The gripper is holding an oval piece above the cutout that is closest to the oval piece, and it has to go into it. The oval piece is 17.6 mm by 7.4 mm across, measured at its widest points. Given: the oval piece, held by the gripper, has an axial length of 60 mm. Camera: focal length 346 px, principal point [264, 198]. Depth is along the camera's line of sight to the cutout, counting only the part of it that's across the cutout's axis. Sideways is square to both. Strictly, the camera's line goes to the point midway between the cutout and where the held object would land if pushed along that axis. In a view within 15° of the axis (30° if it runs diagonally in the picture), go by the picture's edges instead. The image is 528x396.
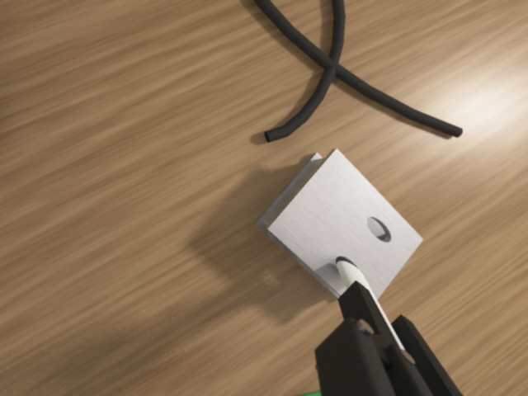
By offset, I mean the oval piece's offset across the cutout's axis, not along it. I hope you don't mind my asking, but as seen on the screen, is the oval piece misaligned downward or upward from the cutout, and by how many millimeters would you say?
Downward, 0.9 mm
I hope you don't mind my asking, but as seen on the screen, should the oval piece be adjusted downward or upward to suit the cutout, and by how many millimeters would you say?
Upward, 0.9 mm
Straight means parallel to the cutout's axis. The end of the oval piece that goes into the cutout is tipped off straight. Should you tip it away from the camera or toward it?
toward
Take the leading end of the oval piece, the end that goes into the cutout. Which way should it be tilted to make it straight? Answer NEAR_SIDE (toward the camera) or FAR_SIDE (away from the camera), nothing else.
NEAR_SIDE
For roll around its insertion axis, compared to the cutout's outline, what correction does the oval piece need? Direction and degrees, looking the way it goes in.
Clockwise 6°
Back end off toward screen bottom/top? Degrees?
Toward screen bottom, 19°
